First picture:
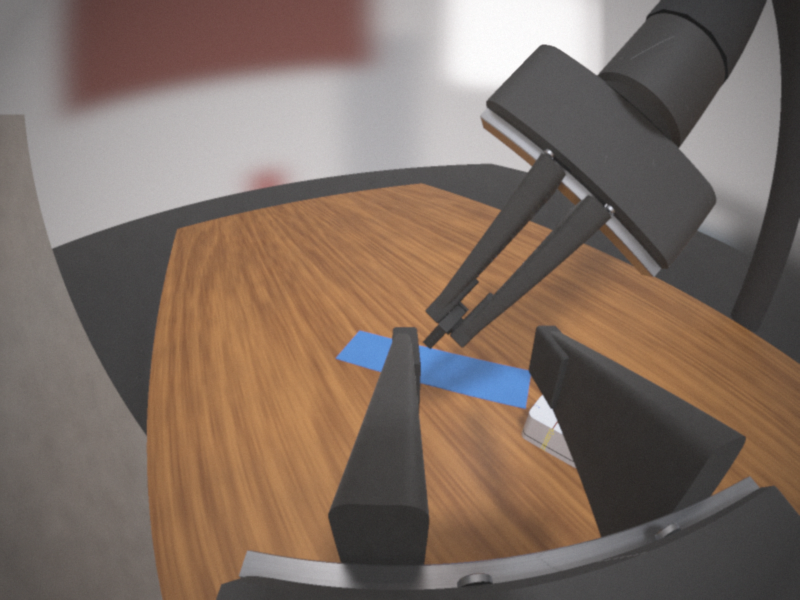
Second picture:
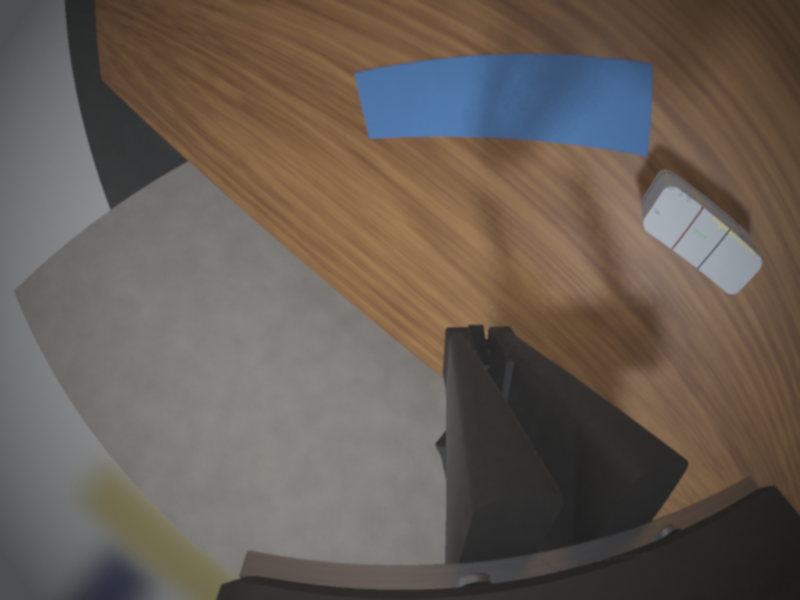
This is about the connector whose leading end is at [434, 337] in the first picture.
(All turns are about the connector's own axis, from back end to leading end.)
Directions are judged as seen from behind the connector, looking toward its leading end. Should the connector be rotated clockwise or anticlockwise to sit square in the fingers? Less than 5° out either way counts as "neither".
neither
